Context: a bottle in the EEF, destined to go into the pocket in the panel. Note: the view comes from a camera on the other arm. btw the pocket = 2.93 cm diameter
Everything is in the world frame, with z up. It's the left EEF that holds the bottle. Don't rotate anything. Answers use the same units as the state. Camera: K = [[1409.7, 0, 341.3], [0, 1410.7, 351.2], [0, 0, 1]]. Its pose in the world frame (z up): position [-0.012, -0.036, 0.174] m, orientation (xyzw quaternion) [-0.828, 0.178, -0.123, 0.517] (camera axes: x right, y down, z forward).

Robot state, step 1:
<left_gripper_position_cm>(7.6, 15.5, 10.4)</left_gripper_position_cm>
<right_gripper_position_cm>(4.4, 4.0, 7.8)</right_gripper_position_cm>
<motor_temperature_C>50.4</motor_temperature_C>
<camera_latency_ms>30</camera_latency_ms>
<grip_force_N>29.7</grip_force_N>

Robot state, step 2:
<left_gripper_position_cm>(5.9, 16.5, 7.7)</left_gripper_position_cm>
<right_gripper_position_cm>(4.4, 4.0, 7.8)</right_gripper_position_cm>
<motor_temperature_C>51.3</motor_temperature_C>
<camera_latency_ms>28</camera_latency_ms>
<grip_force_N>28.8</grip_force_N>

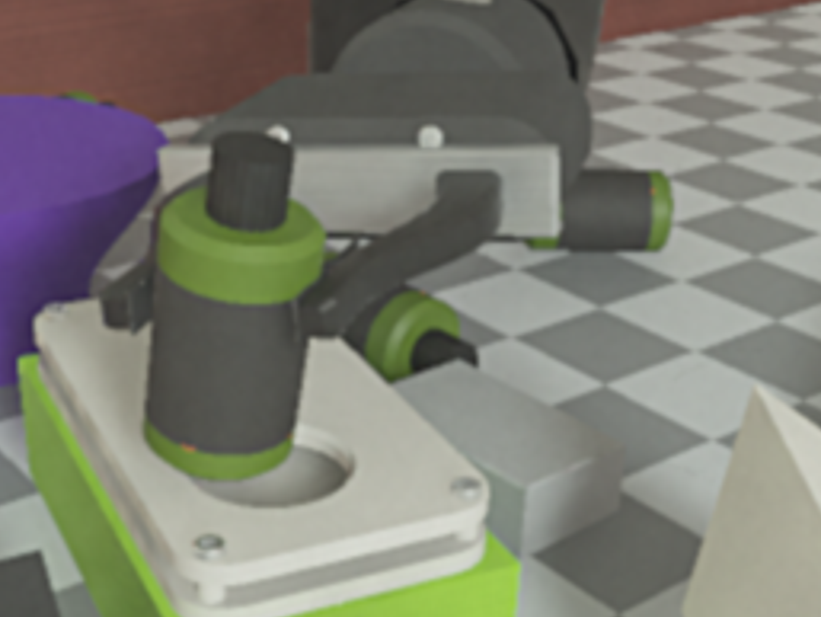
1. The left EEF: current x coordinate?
5.9 cm
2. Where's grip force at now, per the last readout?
28.8 N
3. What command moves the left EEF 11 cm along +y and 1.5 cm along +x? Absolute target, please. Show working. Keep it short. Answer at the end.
Now at (5.9, 16.5, 7.7)
Move by (1.5, 11.0, 0.0)
x: 5.9 + 1.5 = 7.4
y: 16.5 + 11.0 = 27.5
z: 7.7 + 0.0 = 7.7
Answer: (7.4, 27.5, 7.7)
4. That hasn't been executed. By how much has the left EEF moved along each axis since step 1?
(-1.7, 1.0, -2.7)
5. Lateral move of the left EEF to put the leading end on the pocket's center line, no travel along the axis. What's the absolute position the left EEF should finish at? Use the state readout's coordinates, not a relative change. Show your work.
Now at (5.9, 16.5, 7.7)
Move by (0.9, -0.4, 0.0)
x: 5.9 + 0.9 = 6.8
y: 16.5 - 0.4 = 16.1
z: 7.7 + 0.0 = 7.7
Answer: (6.8, 16.1, 7.7)
